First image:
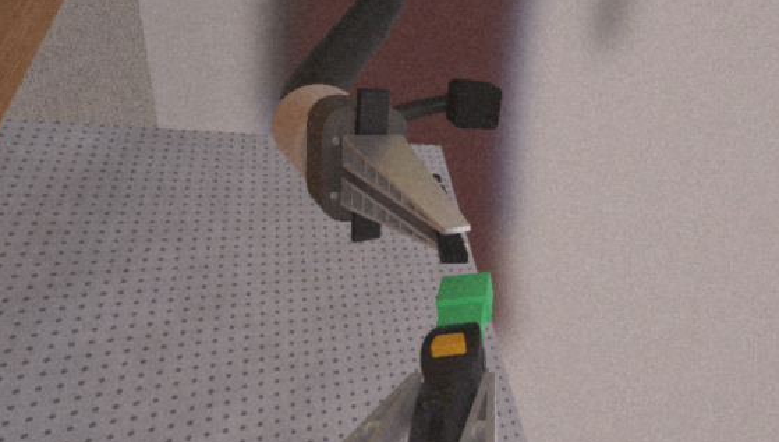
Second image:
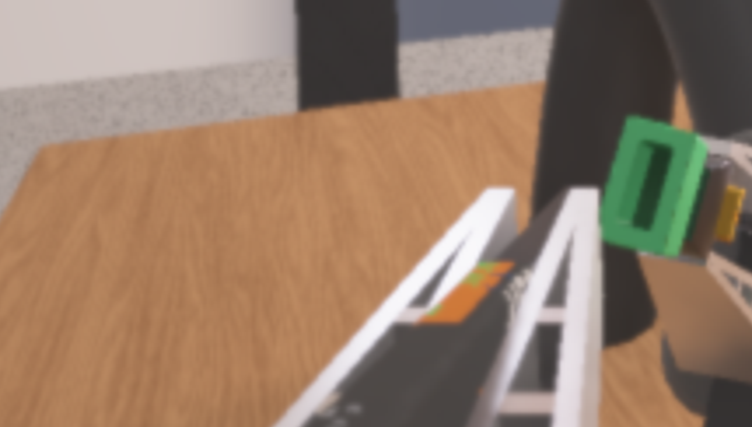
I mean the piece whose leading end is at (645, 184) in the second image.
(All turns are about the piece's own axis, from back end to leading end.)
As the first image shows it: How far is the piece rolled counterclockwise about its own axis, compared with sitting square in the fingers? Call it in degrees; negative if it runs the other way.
4
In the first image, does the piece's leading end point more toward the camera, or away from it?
away
